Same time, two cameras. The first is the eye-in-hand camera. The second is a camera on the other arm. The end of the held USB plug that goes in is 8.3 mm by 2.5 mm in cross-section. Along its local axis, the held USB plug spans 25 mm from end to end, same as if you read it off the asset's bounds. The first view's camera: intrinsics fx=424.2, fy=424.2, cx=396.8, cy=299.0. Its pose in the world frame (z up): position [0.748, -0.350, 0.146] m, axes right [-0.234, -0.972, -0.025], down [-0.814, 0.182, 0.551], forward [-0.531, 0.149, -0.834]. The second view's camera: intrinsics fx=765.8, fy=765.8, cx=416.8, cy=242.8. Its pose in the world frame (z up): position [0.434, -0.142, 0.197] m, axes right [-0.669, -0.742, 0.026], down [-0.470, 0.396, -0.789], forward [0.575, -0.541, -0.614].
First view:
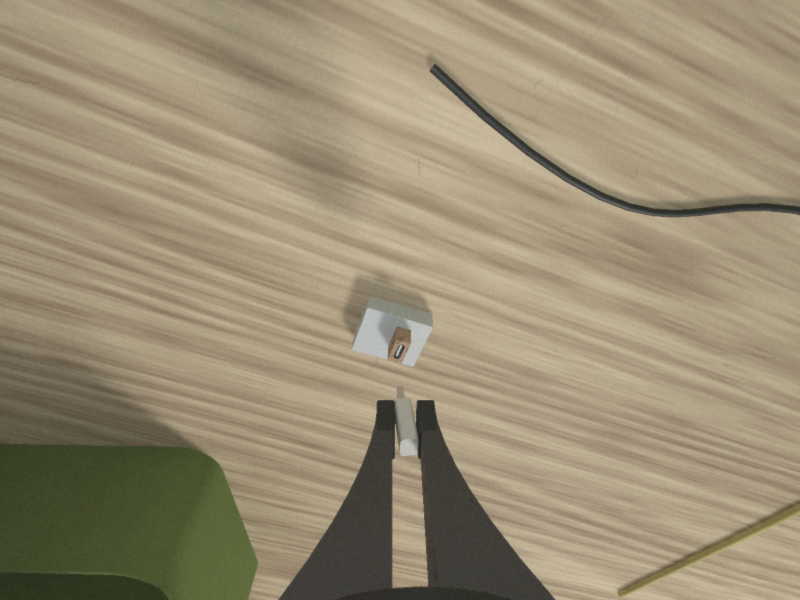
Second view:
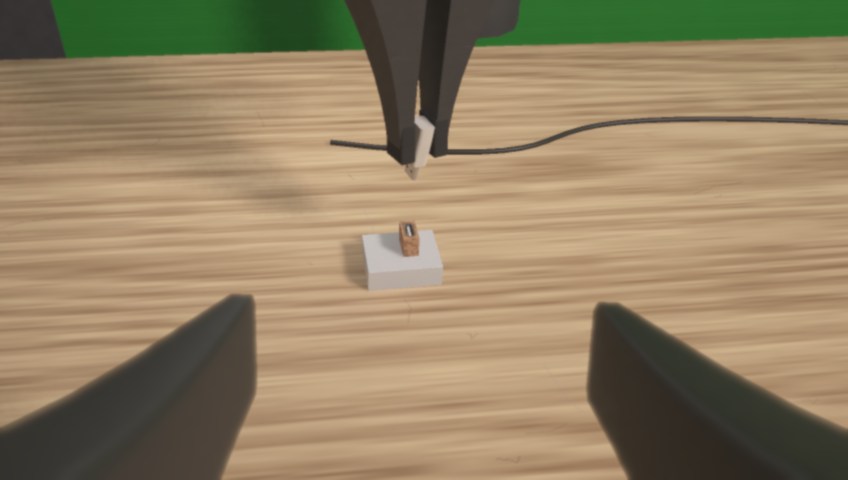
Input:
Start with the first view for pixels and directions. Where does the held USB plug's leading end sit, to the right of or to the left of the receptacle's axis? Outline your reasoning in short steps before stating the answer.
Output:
Tip at [399, 392], receptacle at [399, 351]
Gap along the axis ≈ 26.4 mm
Pushed straight in, it lands at [400, 348]
Its miss has a component of 1.8 px right
Scale that way ≈ 2.23 px/mm
Offset = 1.8 / 2.23 = 0.8 mm
Answer: Right

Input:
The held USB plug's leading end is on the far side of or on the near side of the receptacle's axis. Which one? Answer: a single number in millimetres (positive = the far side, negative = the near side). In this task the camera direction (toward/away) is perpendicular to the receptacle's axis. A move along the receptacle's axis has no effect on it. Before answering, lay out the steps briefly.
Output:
The first view: tip at [399, 392], receptacle at [399, 351]
The second view: tip at [410, 175], receptacle at [409, 229]
Let g be the gap along the axis, d the offset away from the first view's camera, and s the offset to the right in the first view
s ≈ 0.8 mm
In the first view it looks 15.8 mm out along the axis: 0.65 g + 0.76 d = 15.8
In the second view it looks 22.3 mm out along the axis: 0.8 g - 0.53 d + 0.28 s = 22.3
Solving: g = 26.4 mm, d = -1.8 mm
Answer: -1.8

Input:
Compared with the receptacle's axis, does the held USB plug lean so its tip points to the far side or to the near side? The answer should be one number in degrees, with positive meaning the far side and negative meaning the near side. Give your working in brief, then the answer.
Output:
If it were straight, the held USB plug would be seen about 46° from end-on
It's seen about 51° from end-on
Its tail end leans 51 - 46 = 5° to the far side, so its tip points to the near side
Answer: -5

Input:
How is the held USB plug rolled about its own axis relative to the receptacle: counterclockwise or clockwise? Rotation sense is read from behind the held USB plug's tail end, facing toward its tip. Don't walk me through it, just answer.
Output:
Counterclockwise

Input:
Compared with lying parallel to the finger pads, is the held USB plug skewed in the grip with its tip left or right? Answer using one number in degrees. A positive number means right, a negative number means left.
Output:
-7
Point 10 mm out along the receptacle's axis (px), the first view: [398, 367]
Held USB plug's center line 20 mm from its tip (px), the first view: [407, 435]
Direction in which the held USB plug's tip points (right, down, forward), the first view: [-0.13, -0.61, 0.78]
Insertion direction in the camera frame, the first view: [0.02, -0.55, 0.83]
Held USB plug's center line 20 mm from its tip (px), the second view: [420, 133]
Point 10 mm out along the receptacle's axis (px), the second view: [409, 210]
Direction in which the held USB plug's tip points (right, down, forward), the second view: [-0.20, 0.77, 0.60]
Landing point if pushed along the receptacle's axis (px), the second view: [409, 227]
